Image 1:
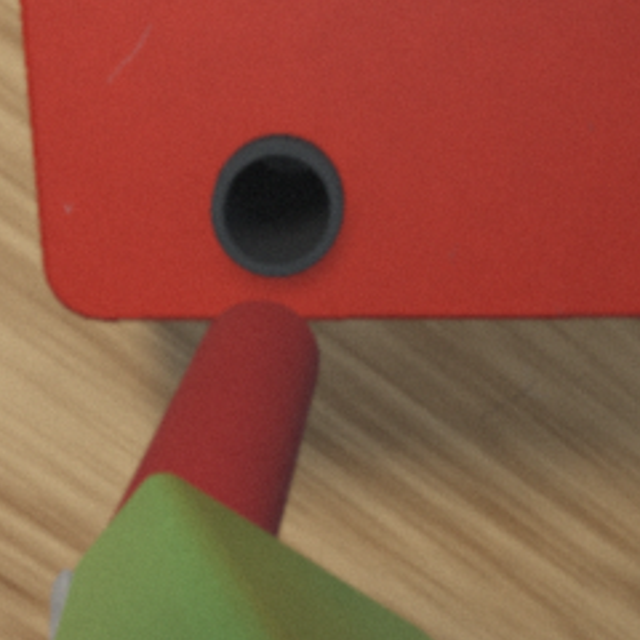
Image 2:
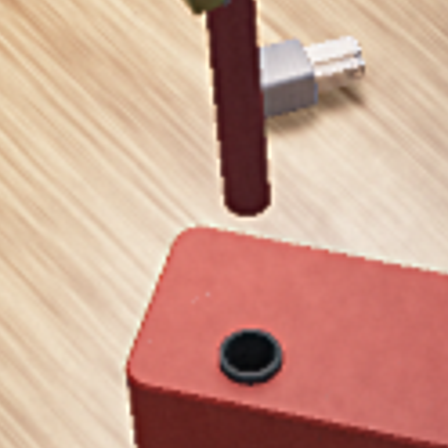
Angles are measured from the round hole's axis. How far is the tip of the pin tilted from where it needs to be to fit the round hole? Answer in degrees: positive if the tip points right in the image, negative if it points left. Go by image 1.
+3.4°
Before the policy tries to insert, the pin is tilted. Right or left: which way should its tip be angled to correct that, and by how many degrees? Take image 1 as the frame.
Left, 3.4 degrees
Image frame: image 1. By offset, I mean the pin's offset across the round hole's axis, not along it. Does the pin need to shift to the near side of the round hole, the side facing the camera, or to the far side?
far
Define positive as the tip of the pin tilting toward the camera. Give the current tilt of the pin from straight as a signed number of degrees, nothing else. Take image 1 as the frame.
-3.9
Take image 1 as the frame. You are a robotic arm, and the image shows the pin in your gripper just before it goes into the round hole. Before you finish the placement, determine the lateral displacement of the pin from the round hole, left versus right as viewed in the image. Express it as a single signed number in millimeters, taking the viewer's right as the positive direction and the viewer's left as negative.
+1 mm
